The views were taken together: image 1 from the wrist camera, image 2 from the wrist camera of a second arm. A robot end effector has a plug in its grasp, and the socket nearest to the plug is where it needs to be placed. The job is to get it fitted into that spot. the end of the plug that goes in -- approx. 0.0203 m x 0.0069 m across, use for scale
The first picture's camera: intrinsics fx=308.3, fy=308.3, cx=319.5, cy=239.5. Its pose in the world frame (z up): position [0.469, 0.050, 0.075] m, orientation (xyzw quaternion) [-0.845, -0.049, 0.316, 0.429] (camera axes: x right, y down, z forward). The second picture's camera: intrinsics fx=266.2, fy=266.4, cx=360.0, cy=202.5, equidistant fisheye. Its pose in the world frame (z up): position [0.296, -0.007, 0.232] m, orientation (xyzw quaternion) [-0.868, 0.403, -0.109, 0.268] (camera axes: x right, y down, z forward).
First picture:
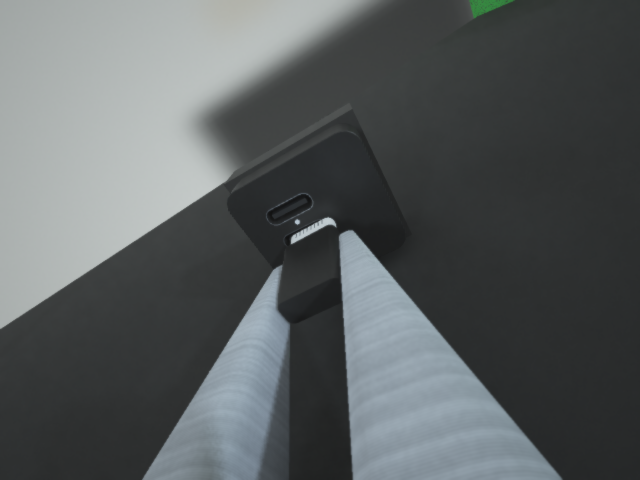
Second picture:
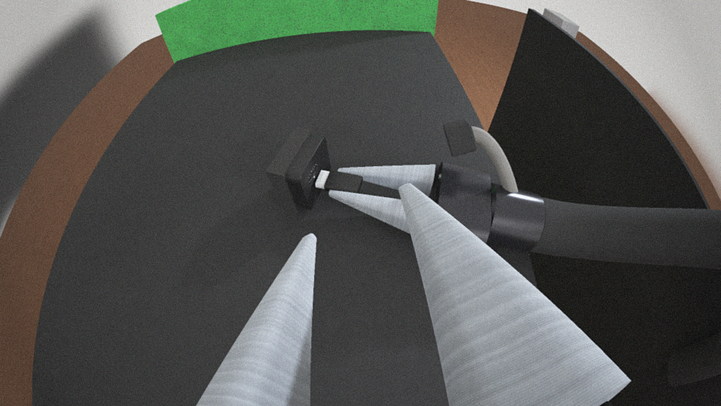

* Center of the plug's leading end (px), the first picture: (313, 232)
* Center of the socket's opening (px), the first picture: (305, 234)
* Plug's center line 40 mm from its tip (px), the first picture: (313, 293)
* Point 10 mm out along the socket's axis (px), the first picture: (304, 246)
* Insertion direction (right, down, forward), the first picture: [0.02, -0.51, 0.86]
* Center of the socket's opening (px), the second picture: (315, 181)
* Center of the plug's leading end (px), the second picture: (318, 178)
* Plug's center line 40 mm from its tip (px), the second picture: (356, 185)
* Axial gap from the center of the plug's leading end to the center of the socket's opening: 2.6 mm
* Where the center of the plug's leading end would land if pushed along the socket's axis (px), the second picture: (316, 178)
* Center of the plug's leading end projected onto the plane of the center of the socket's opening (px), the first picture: (313, 229)
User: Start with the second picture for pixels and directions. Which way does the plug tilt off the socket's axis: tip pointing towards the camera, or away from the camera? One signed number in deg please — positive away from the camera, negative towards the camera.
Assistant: -1
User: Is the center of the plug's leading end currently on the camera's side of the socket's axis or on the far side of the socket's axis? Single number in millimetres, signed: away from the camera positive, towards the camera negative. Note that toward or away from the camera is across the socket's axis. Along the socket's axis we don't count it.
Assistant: 2.0
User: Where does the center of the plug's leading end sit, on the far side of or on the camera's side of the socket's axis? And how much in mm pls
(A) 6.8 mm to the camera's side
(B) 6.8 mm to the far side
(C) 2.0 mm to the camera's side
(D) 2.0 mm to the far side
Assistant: D
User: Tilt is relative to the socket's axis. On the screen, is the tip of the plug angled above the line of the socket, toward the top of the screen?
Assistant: No
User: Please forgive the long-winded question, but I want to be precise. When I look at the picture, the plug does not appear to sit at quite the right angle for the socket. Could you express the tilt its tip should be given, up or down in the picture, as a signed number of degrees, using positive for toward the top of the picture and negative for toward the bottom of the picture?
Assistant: +2°
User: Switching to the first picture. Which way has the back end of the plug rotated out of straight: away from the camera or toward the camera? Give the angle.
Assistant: Toward the camera, 2°
